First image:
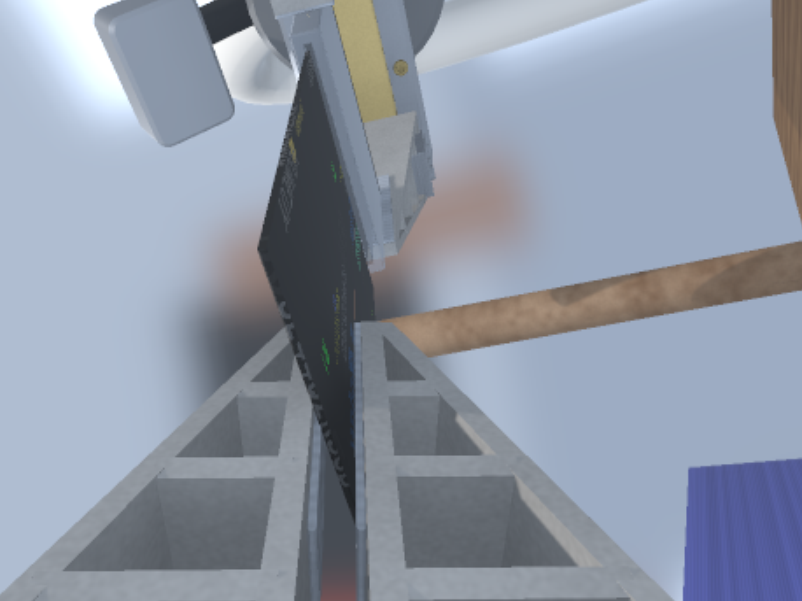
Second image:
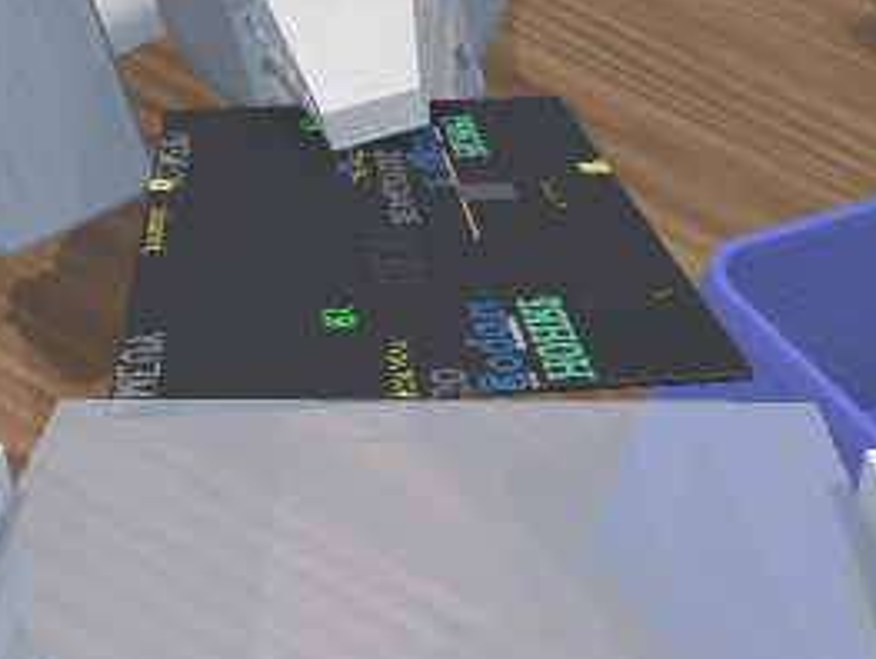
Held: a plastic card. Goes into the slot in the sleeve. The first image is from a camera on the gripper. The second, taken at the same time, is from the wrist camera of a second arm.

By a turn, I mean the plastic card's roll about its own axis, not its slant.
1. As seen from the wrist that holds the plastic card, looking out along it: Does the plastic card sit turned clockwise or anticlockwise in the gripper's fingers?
anticlockwise
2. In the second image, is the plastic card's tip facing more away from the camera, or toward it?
toward
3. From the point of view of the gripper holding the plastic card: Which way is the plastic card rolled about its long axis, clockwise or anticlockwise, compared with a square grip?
anticlockwise
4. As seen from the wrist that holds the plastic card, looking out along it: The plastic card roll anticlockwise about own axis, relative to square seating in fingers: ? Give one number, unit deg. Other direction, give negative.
14
